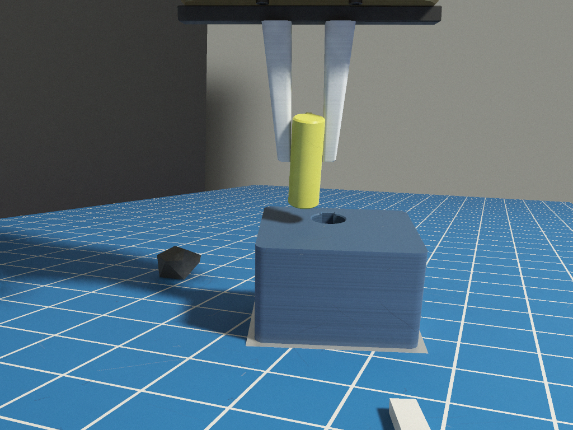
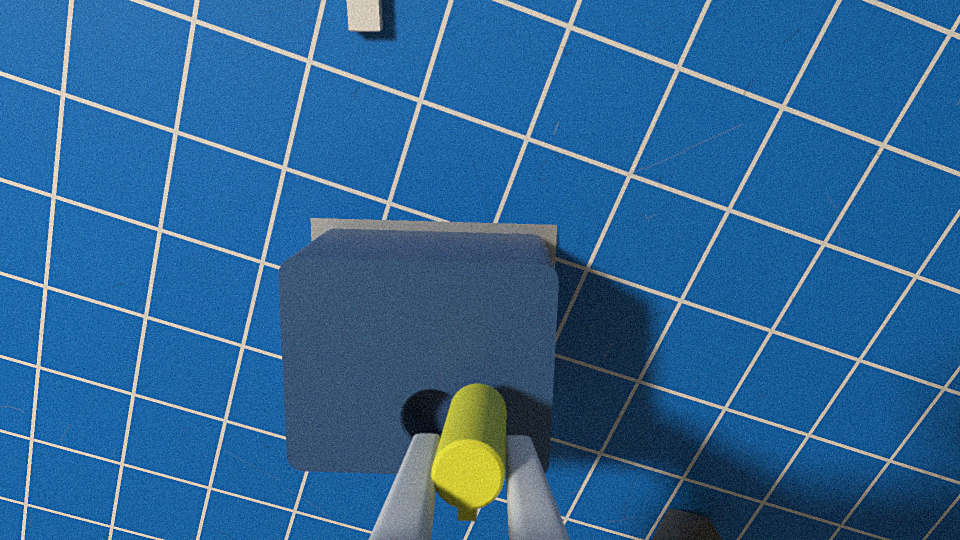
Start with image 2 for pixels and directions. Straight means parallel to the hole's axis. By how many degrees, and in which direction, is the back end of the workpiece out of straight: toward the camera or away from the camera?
7°, toward the camera
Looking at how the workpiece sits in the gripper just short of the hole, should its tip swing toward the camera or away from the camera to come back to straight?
Its tip should swing 7° toward the camera.
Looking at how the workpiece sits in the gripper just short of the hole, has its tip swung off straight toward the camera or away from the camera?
Its tip has swung 7° away from the camera.
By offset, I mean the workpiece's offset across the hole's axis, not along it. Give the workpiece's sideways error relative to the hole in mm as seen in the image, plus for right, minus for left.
+11 mm
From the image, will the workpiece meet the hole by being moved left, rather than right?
Yes
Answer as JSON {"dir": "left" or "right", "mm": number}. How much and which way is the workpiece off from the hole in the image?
{"dir": "right", "mm": 11}
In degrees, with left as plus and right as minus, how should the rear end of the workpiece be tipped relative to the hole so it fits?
-2°
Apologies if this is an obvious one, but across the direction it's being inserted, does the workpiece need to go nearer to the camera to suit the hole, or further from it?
further
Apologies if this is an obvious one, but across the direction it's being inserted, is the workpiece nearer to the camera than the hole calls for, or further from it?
nearer
